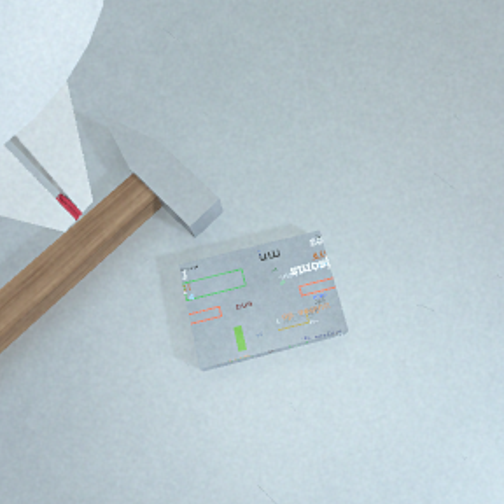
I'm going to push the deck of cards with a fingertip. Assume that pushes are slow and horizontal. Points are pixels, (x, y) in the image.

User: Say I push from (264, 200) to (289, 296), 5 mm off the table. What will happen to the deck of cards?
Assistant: It slides, and turns clockwise by about 30° (seen from above).
